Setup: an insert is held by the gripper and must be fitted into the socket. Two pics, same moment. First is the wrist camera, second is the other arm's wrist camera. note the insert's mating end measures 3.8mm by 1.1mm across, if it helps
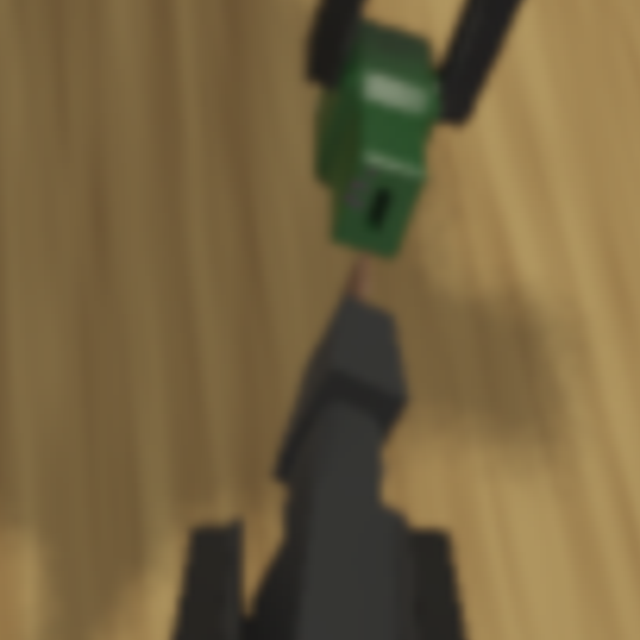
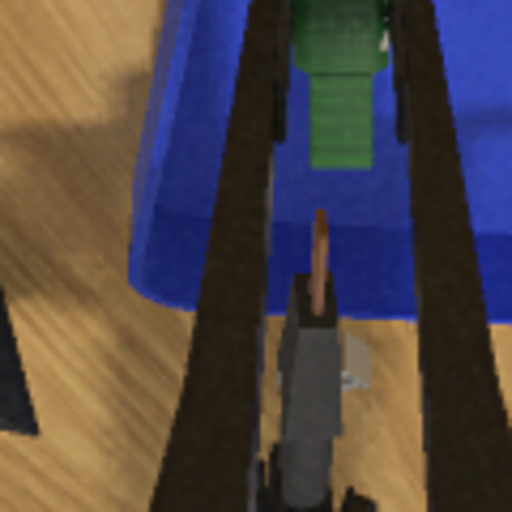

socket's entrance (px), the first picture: (378, 209)
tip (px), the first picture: (357, 272)
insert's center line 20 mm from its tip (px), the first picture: (342, 413)
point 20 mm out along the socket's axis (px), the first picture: (383, 340)
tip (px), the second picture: (322, 222)
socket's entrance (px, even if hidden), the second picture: (341, 136)
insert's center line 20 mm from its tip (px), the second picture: (310, 372)
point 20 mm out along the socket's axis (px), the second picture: (341, 294)
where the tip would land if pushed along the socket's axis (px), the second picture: (321, 135)
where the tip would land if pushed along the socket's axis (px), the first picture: (356, 205)
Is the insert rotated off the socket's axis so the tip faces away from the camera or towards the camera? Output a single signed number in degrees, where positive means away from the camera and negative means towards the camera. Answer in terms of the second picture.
0
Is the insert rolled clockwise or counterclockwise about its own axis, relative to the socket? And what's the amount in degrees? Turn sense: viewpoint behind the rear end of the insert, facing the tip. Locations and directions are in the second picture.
Hard to tell from this view: probably between 22 deg clockwise and 12 deg counterclockwise. I'd look again from closer, or from another side.
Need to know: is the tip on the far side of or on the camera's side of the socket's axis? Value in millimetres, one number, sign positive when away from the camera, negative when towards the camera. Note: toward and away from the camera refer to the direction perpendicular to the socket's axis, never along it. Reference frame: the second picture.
0.2
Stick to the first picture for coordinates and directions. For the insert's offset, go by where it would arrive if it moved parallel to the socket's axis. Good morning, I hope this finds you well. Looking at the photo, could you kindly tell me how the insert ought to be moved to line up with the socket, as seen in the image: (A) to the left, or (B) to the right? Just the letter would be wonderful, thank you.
B
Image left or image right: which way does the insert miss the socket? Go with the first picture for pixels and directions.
Image left
